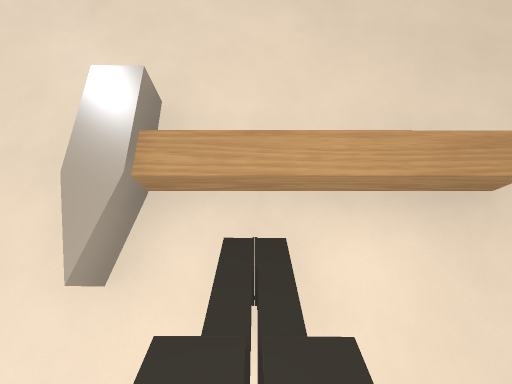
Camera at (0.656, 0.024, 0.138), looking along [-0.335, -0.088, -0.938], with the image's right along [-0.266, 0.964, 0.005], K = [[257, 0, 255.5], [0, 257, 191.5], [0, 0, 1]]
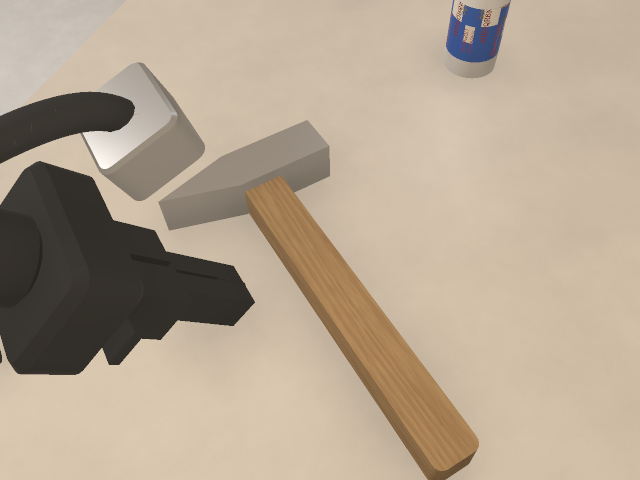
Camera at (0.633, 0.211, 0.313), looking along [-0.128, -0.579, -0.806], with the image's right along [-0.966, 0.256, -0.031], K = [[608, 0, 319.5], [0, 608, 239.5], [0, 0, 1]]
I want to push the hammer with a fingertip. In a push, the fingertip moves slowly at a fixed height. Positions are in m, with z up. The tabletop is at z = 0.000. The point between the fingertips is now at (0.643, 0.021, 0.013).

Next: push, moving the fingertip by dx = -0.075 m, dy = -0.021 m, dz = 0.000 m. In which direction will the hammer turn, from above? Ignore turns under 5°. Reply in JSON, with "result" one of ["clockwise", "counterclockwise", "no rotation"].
{"result": "counterclockwise"}

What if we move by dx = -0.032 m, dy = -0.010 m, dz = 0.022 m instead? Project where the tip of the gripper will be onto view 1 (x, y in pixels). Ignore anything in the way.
(252, 172)

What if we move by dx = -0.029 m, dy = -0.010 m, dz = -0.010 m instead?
(251, 201)
